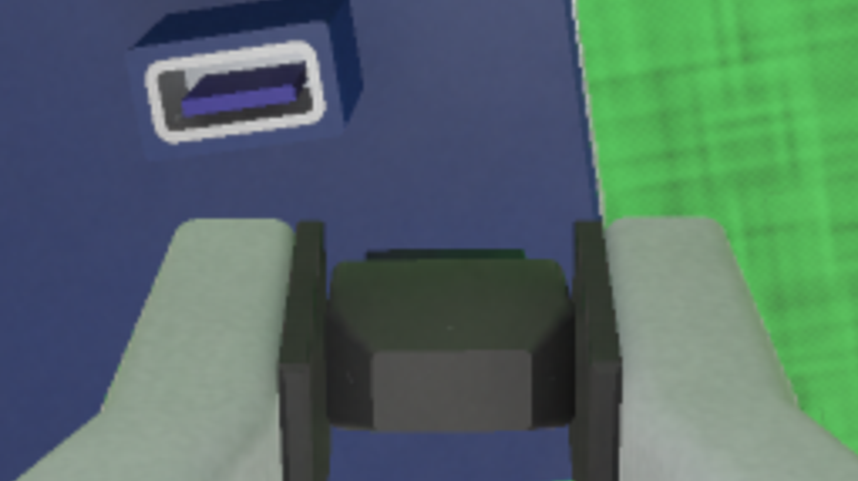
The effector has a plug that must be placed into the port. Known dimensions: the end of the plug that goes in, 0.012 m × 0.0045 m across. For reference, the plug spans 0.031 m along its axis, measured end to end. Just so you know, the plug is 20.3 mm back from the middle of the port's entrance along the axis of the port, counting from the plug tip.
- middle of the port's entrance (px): x=235, y=92
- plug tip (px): x=445, y=277
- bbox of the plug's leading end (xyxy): [365, 247, 524, 307]
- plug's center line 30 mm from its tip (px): x=452, y=388
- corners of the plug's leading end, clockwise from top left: x=365, y=249, x=524, y=247, x=524, y=306, x=365, y=307
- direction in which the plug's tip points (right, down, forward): [-0.01, -0.23, 0.97]
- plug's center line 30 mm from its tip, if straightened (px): x=418, y=413
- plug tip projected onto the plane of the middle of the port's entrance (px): x=458, y=209
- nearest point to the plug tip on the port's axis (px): x=194, y=146
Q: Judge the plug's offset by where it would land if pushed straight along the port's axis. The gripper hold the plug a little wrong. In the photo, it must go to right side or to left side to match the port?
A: Left side
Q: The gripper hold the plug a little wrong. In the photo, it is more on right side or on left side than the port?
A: Right side
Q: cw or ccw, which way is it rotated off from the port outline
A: cw
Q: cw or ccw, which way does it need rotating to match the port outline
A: ccw
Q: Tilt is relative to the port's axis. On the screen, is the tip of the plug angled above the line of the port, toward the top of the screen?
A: No
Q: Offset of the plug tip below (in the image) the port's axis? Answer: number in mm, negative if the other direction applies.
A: +9.8
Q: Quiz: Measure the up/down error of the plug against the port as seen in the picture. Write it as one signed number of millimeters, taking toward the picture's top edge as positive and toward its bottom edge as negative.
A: -9.8 mm
